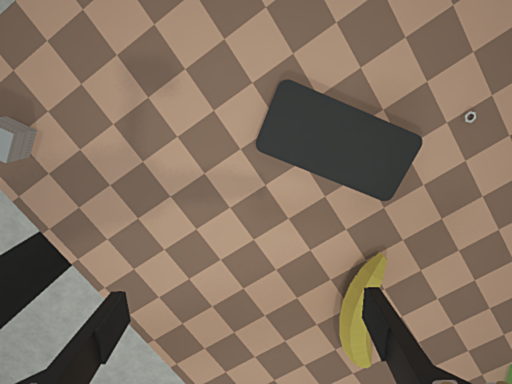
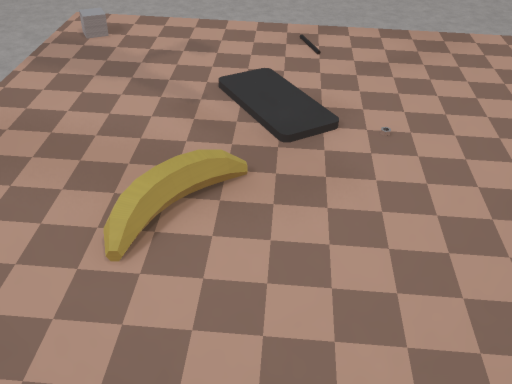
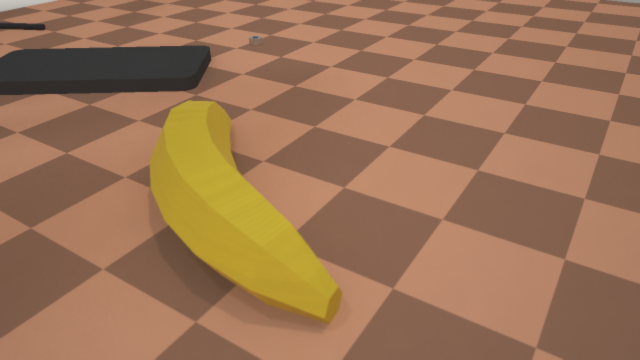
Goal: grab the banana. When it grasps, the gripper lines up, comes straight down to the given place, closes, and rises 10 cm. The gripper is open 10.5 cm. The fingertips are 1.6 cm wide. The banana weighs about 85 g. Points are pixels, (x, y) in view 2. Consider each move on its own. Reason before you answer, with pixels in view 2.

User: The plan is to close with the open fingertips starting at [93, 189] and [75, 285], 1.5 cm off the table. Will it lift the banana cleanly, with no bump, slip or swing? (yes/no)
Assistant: Way in: clear.
Between the pads: nothing. They close 0.5 cm to the side of it.
Answer: no

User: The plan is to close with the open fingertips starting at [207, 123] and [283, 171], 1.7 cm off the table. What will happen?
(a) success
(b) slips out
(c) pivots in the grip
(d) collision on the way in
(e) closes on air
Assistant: Way in: clear.
Between the pads: nothing. They close 0.8 cm short of it.
Answer: e

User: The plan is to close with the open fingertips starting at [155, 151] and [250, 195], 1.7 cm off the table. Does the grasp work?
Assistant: Way in: clear.
The fingers overlap it by 1.2 cm from their tips.
They meet a corner or a slope.
That's too steep for friction to hold.
Answer: No.
